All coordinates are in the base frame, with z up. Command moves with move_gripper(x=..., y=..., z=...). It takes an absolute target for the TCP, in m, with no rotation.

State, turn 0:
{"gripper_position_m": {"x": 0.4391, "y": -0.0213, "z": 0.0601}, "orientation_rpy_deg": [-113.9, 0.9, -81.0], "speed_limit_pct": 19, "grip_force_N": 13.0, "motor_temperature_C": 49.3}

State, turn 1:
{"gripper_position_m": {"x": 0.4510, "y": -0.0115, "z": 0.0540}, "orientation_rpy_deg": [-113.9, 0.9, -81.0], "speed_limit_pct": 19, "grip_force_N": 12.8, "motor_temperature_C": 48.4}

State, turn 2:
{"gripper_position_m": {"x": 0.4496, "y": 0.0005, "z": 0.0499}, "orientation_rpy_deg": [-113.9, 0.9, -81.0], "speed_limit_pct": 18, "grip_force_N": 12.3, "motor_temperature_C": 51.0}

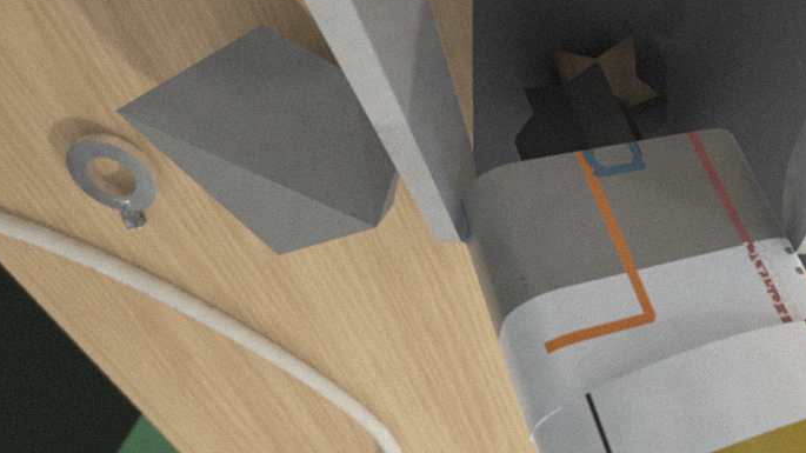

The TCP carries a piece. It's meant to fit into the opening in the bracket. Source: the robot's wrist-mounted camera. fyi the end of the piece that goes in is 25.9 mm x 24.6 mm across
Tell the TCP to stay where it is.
move_gripper(x=0.4496, y=0.0005, z=0.0499)
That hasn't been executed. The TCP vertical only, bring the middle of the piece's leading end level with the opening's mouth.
move_gripper(x=0.4496, y=0.0005, z=0.0432)
